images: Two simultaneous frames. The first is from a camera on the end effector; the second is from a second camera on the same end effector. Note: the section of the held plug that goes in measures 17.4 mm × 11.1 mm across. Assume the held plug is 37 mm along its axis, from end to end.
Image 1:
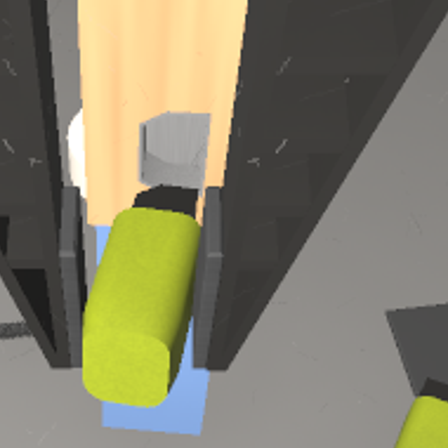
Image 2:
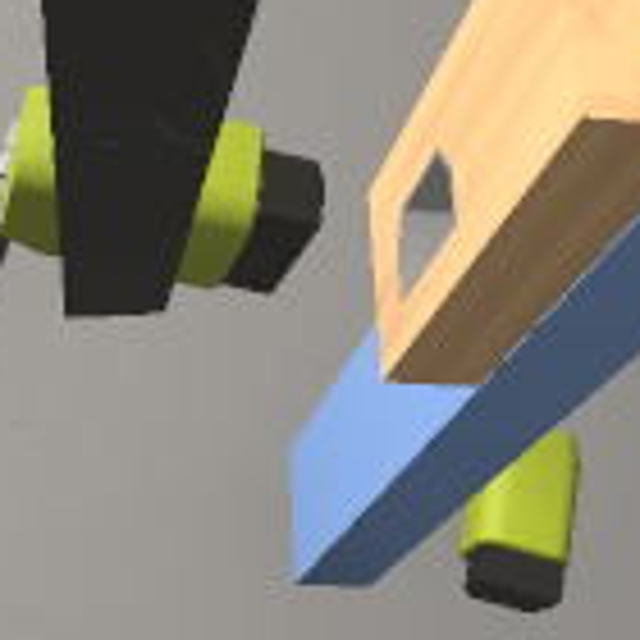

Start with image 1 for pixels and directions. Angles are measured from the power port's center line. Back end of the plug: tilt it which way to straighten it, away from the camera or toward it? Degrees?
Away from the camera, 6°
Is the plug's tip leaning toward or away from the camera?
It's leaning away from the camera.
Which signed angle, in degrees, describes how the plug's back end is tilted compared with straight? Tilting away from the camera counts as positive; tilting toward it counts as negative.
-6°
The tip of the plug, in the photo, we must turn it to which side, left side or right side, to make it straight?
left
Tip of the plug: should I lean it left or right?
Left.
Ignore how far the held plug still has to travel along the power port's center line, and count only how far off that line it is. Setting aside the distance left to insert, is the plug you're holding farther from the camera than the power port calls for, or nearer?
Farther
